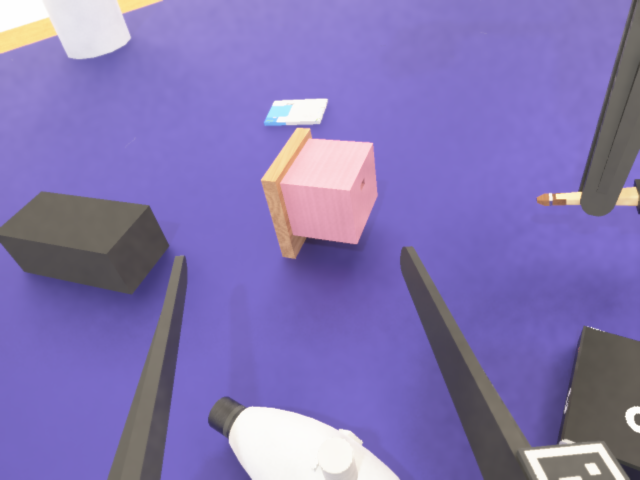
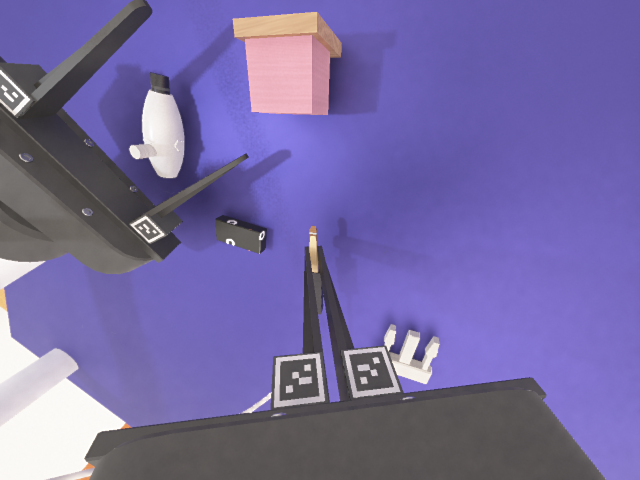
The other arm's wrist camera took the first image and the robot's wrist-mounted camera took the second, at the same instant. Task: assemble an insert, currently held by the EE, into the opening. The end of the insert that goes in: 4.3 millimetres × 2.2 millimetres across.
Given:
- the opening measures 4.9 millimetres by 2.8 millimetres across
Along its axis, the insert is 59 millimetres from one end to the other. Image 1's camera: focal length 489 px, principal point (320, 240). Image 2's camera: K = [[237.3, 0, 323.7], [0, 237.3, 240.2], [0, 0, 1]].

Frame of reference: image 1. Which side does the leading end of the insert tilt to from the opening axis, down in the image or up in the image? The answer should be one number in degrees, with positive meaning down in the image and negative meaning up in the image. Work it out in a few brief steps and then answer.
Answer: Leading end at (536, 200)
20 mm back along its center line: (603, 197)
If it were straight, that would be at (602, 206)
The difference has a component of 9.0 px up in the image
At about 3.06 px/mm, that's 9.0 / 3.06 = 2.9 mm
Its tail end leans asin(2.9 / 20) = 8° that way, so its leading end points down in the image
Final answer: 8
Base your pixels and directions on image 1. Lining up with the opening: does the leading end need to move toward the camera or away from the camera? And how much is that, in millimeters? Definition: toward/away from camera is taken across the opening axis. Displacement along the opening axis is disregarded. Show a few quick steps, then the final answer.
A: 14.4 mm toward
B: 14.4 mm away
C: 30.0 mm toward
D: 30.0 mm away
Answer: Image 1: leading end at (536, 200), opening at (362, 184)
Image 2: leading end at (313, 225), opening at (284, 113)
Let g be the gap along the axis, d the offset away from image 1's camera, and s the offset downward in image 1
s ≈ -0.6 mm
In image 1 it looks 60.1 mm out along the axis: 0.96 g + 0.28 d = 60.1
In image 2 it looks 14.1 mm across the axis (right is positive): 0.97 d - 0.24 s = 14.1
Solving: g = 58.4 mm, d = 14.4 mm
Final answer: A
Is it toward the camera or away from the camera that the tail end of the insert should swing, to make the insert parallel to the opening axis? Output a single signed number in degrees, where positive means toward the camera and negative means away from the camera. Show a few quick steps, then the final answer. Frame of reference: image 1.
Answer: Leading end at (536, 200)
20 mm back along its center line: (603, 197)
If it were straight, that would be at (602, 206)
The difference has a component of 0.4 px toward the camera
At about 0.55 px/mm, that's 0.4 / 0.55 = 0.7 mm
Its tail end leans asin(0.7 / 20) = 2° that way, so its leading end points away from the camera
Final answer: -2
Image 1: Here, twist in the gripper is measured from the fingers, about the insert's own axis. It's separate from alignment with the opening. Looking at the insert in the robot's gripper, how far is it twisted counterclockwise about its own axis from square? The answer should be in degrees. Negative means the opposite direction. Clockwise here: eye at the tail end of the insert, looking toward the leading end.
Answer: 18
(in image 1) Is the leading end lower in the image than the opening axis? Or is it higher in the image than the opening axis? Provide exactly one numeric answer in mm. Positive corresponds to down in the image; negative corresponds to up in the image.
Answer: -0.6
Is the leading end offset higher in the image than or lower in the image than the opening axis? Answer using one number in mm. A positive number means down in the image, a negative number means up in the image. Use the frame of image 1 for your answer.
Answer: -0.6
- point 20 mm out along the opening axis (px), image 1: (418, 190)
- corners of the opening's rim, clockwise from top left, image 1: (364, 177), (364, 183), (361, 191), (360, 185)
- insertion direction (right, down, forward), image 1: [-0.93, -0.13, 0.34]
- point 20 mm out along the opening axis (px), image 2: (286, 158)
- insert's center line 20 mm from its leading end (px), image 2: (313, 257)
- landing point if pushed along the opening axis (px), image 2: (314, 114)
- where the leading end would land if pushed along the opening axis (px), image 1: (372, 184)
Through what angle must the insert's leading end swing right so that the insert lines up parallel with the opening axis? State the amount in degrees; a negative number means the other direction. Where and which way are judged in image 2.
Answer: 1
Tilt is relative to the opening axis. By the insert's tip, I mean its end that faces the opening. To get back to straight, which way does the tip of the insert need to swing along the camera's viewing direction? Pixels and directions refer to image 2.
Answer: Toward the camera
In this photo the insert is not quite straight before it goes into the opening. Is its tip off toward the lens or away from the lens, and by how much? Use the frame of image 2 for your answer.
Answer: Away from the lens, 9°
